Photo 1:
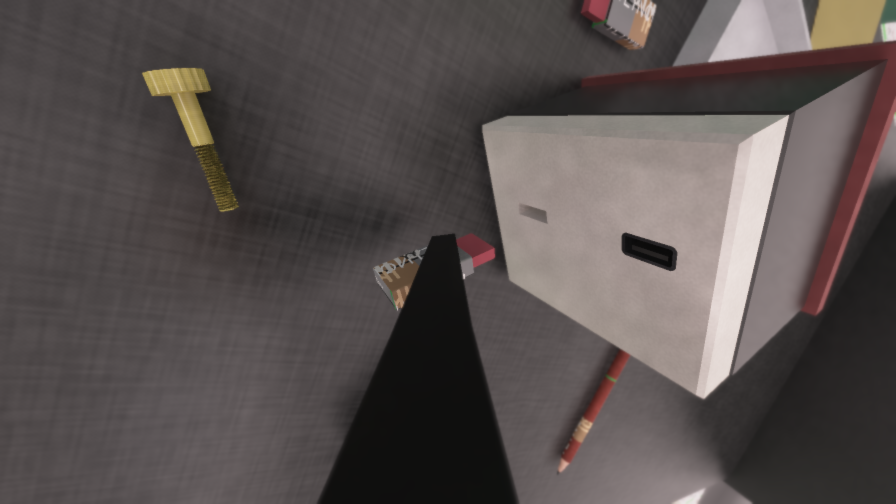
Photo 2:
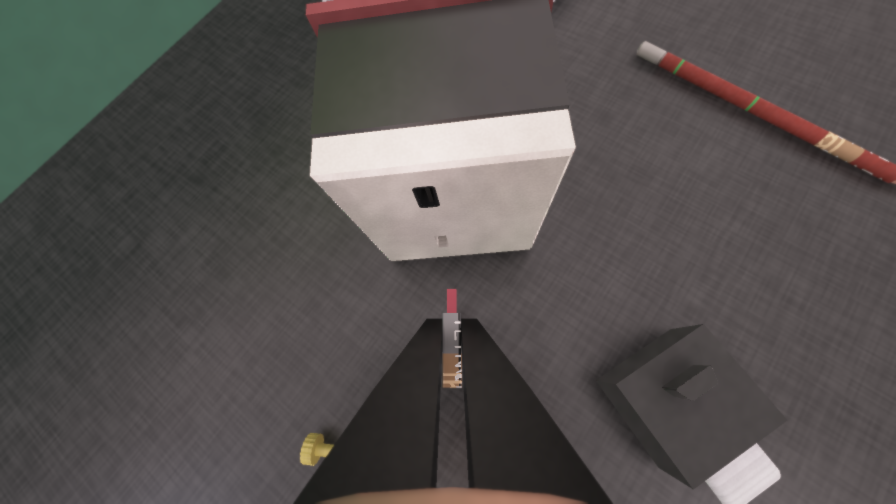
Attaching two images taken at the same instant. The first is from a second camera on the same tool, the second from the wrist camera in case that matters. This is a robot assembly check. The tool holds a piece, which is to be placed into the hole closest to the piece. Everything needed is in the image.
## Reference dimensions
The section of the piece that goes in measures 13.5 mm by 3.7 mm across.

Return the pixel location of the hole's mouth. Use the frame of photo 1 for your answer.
(532, 212)
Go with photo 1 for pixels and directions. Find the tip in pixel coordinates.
(483, 244)
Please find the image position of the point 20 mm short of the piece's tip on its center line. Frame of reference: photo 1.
(431, 267)
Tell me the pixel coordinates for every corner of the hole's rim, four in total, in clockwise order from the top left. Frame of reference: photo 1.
(517, 202), (546, 211), (547, 224), (519, 214)
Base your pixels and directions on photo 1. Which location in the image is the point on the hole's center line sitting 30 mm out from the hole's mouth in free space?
(462, 247)
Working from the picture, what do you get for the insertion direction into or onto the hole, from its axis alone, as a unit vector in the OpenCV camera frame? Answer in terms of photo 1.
[0.84, -0.42, 0.34]
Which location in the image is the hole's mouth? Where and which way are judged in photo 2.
(442, 241)
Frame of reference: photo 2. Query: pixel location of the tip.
(451, 291)
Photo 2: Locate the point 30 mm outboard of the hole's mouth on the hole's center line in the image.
(446, 311)
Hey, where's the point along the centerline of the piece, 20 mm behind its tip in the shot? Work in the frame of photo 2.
(451, 341)
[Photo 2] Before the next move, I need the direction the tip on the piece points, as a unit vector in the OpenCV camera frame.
[0.00, -0.96, 0.29]
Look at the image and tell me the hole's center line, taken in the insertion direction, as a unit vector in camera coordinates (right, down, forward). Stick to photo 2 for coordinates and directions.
[-0.06, -0.95, 0.30]
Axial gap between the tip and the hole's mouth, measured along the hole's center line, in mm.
22.1 mm
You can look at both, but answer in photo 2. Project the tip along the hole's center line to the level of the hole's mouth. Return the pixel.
(448, 241)
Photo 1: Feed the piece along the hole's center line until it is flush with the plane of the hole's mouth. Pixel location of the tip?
(532, 219)
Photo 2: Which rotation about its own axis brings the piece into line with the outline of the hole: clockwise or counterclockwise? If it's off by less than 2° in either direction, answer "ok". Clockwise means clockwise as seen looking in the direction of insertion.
Counterclockwise
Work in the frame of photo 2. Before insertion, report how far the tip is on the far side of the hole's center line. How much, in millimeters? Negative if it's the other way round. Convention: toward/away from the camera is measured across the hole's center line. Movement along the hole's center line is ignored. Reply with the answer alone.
-0.2
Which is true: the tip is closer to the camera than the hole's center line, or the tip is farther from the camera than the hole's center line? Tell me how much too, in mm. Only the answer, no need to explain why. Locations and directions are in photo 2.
0.2 mm closer
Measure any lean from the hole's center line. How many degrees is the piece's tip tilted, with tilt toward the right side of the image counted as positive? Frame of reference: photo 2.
3°
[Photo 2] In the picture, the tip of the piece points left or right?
right
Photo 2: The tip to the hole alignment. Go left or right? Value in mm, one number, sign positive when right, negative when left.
-2.7
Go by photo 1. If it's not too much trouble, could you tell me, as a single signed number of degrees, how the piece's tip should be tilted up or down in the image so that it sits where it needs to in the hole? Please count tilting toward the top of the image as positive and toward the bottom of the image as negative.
+3°
